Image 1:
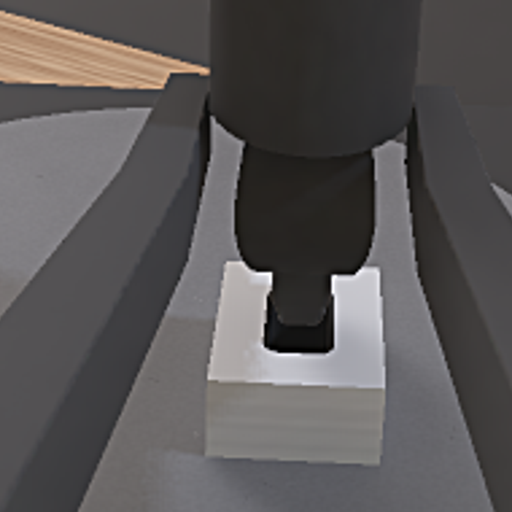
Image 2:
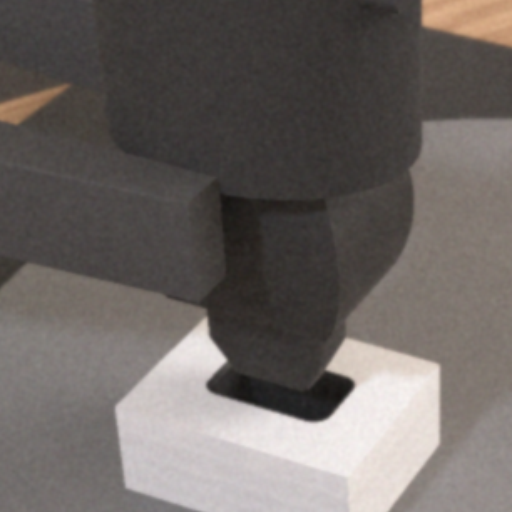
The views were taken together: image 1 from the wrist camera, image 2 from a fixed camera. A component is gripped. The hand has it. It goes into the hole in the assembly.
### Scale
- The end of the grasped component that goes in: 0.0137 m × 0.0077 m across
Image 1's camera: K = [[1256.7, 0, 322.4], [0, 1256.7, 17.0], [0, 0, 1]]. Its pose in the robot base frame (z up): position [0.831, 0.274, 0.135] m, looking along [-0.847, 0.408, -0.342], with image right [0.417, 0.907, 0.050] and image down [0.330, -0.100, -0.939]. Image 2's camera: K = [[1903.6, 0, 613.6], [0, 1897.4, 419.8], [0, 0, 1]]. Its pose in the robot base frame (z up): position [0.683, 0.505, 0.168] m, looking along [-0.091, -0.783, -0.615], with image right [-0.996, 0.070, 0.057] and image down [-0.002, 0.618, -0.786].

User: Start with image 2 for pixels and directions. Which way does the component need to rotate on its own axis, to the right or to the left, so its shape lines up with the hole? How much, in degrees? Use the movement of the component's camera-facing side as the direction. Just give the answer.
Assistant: 0 deg
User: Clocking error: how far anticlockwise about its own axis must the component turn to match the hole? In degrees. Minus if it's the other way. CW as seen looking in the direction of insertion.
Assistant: 0
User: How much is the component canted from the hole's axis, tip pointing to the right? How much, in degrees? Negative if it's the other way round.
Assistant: 0
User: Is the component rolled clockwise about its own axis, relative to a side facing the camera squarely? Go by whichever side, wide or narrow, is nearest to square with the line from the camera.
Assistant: Yes
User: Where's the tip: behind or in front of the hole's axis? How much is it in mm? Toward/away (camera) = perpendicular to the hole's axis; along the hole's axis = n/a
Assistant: 0 mm
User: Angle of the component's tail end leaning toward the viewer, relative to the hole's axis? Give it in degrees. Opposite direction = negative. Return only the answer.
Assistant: 0
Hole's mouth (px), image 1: [299, 319]
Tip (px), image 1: [300, 305]
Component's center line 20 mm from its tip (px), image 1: [307, 170]
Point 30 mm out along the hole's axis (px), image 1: [310, 115]
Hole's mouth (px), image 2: [280, 385]
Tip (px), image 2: [279, 368]
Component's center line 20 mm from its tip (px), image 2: [270, 214]
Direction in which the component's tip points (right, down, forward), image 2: [-0.06, 0.79, 0.62]
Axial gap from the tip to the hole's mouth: 2 mm
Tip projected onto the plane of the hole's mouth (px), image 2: [280, 385]
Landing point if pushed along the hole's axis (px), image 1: [299, 319]
